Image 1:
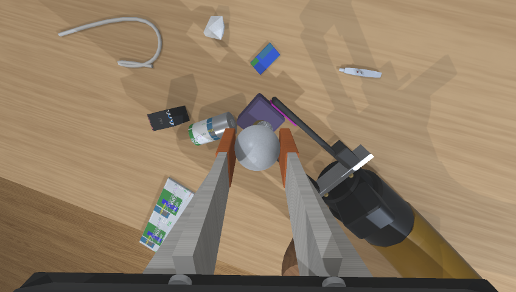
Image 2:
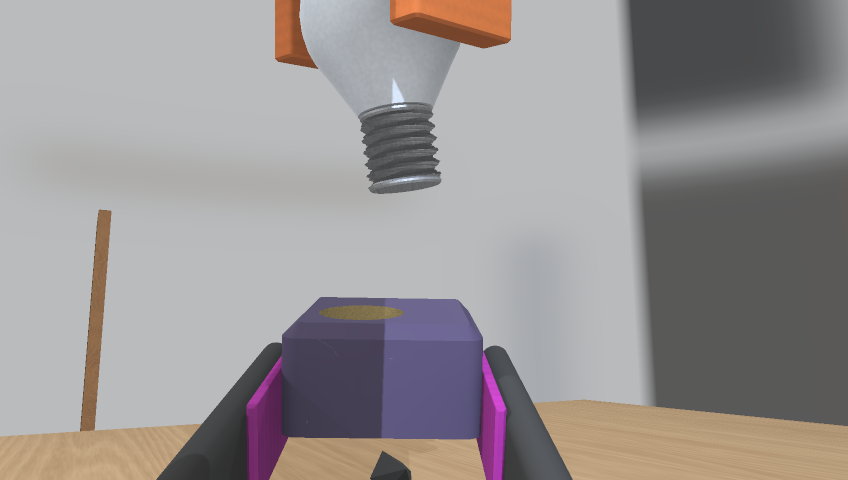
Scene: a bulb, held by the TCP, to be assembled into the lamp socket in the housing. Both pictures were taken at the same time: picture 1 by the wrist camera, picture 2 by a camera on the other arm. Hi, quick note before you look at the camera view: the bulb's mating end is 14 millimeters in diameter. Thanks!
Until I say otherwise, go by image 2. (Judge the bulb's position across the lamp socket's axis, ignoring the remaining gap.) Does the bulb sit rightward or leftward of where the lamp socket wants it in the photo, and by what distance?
Rightward, 8 mm
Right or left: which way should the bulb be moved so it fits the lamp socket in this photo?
left
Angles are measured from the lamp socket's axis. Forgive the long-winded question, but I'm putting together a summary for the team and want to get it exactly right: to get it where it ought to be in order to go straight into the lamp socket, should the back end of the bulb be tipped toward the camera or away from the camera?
Toward
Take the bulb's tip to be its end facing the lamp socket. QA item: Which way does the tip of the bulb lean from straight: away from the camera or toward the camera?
The tip leans 6° toward the camera.
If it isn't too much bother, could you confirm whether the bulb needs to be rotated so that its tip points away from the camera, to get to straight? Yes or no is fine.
Yes
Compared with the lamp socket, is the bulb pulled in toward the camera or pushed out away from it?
Pushed out
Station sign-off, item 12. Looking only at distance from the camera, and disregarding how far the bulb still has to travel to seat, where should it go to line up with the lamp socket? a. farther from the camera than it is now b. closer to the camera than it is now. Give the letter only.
b
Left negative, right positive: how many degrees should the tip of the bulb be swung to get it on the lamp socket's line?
-9°
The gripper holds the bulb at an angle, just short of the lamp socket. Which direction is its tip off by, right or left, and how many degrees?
Right, 9 degrees
